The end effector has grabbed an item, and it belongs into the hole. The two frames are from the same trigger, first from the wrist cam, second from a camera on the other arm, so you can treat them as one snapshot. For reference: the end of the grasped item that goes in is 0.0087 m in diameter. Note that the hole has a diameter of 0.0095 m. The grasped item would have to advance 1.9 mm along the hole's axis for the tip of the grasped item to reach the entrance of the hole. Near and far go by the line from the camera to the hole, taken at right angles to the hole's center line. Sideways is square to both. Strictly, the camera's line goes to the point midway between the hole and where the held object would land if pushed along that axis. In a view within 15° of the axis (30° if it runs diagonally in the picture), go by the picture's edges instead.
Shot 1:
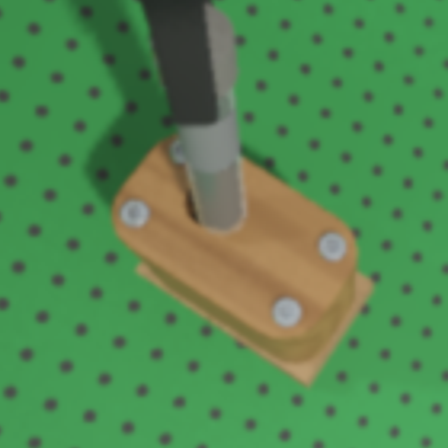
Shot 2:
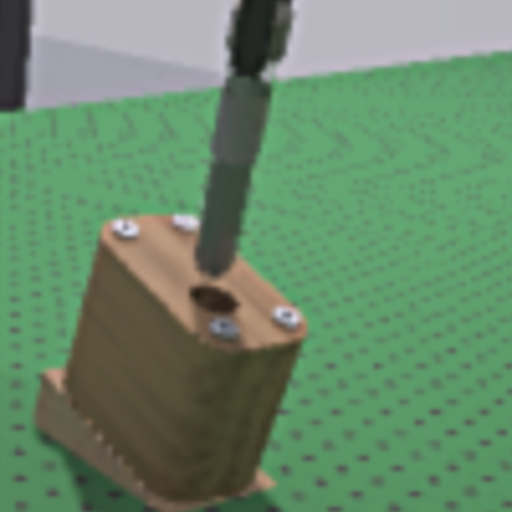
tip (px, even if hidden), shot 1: (223, 221)
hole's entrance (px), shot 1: (210, 202)
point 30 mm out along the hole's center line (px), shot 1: (180, 142)
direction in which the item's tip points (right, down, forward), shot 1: [-0.14, 0.41, 0.90]
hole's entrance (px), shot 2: (214, 299)
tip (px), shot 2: (210, 275)
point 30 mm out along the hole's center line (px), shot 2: (259, 158)
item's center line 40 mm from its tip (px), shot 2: (247, 91)
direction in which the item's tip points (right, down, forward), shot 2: [-0.21, 0.89, 0.41]
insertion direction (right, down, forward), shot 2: [-0.31, 0.91, 0.29]
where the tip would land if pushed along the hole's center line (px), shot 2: (208, 284)
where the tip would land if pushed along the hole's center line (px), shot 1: (225, 223)
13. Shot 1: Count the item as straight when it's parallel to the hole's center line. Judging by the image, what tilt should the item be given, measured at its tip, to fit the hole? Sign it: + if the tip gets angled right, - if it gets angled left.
6.6°
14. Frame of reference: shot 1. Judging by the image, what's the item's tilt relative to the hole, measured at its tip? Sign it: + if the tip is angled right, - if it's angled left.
-6.6°
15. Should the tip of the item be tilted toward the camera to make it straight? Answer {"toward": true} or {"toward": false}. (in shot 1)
{"toward": false}
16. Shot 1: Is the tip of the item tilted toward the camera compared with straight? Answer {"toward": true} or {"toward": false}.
{"toward": true}
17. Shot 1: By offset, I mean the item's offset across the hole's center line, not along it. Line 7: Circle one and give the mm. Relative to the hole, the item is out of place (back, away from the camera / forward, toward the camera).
Forward, toward the camera, 5.0 mm
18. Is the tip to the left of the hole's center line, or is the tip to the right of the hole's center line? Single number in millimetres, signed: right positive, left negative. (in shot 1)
0.7
